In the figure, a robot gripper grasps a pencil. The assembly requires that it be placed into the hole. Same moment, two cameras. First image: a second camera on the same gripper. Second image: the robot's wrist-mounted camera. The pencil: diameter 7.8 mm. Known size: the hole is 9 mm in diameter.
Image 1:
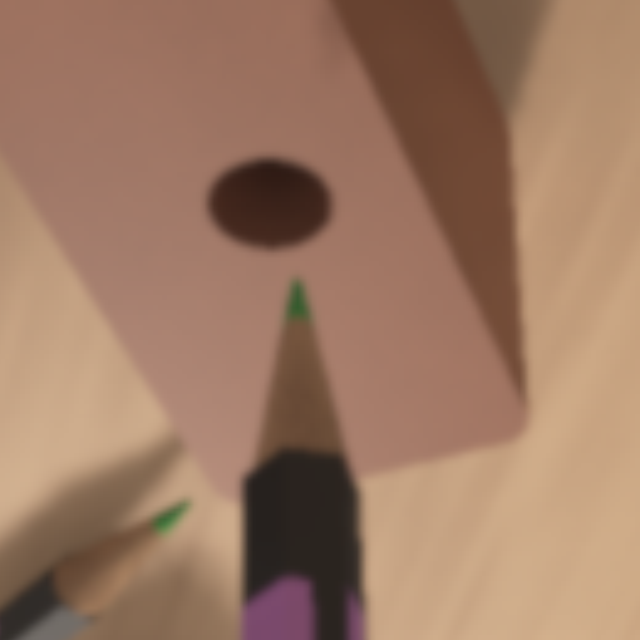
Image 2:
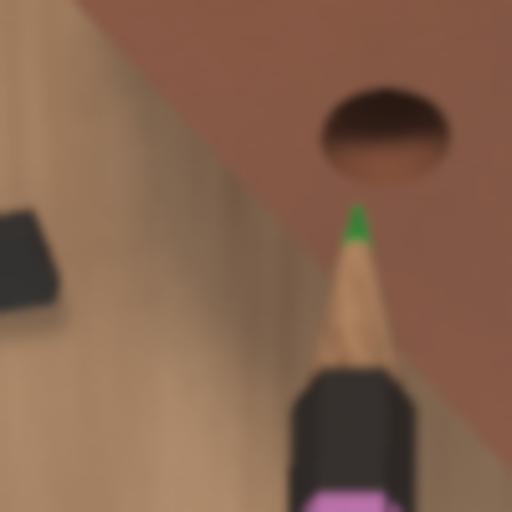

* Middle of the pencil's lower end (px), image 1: [297, 282]
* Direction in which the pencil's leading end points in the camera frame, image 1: [-0.06, -0.70, 0.71]
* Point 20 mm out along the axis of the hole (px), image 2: [395, 341]
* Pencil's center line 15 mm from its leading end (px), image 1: [300, 446]

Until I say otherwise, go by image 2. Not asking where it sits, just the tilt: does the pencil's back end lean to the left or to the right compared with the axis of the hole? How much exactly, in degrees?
2° left
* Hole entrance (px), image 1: [270, 204]
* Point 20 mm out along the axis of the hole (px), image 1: [261, 414]
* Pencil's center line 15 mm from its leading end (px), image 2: [354, 368]
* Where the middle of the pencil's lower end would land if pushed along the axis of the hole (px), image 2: [355, 138]

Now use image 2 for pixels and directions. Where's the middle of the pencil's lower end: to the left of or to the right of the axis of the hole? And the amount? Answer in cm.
0.2 cm left

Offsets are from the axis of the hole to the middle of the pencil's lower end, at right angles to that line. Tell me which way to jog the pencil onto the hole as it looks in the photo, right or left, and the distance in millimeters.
Right, 2 millimeters
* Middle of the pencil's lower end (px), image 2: [357, 208]
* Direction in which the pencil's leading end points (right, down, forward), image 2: [-0.02, -0.65, 0.76]

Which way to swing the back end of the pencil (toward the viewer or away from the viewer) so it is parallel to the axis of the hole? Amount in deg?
0°
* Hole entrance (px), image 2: [385, 138]
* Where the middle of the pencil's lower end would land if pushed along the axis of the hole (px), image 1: [299, 209]

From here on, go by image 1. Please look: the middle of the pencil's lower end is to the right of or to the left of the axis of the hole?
Right
